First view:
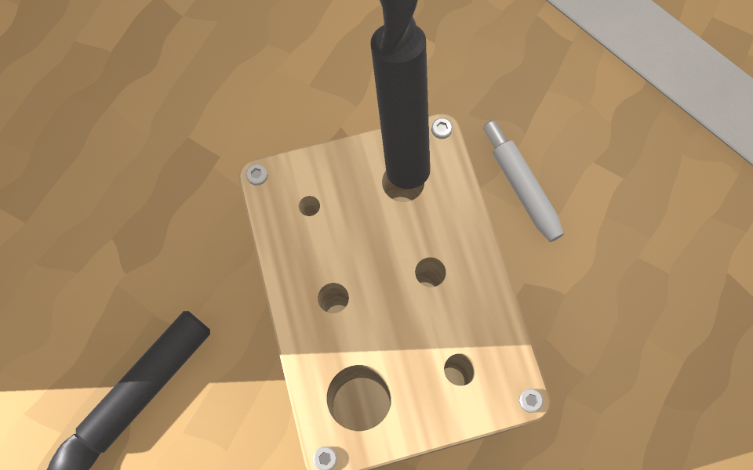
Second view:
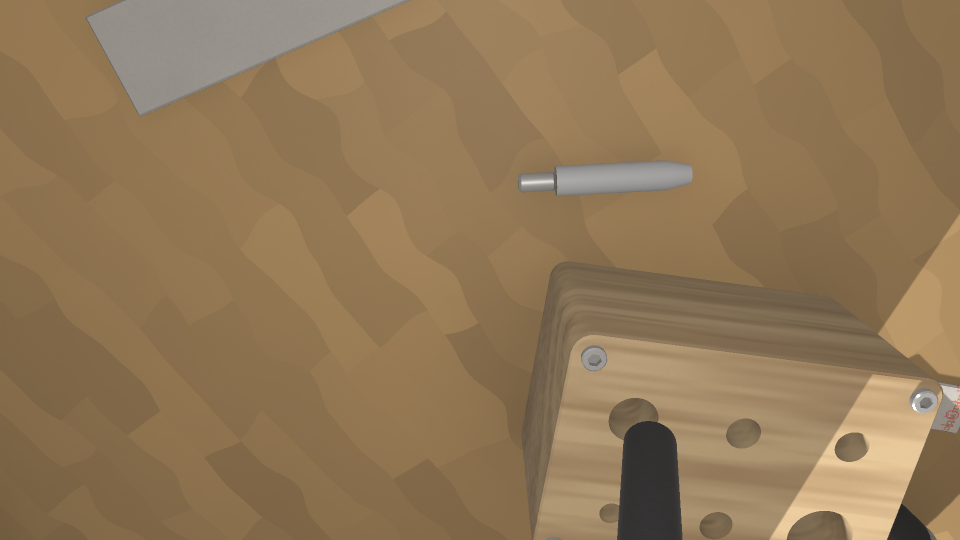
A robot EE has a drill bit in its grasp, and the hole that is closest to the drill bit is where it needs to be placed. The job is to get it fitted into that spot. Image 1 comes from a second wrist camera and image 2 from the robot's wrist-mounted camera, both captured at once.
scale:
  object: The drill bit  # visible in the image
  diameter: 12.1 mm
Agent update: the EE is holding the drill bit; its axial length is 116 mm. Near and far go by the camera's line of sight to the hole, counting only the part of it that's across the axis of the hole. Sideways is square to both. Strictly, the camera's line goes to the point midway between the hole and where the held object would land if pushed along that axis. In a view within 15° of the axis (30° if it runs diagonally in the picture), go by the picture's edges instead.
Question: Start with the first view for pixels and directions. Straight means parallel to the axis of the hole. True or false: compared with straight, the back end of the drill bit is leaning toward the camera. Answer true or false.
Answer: false
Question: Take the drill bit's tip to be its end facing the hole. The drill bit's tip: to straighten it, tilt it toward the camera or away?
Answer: Away, by 11°.
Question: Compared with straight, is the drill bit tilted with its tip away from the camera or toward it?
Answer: It's tilted with its tip toward the camera.
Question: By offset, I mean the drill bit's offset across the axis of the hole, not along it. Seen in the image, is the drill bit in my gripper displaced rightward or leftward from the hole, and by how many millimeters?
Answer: Rightward, 1.2 mm
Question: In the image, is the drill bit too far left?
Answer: No
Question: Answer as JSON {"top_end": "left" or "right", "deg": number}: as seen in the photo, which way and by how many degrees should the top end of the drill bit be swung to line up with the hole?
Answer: {"top_end": "right", "deg": 5}
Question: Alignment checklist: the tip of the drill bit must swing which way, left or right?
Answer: left
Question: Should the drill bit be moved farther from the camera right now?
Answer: Yes
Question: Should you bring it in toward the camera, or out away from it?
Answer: Out away from it
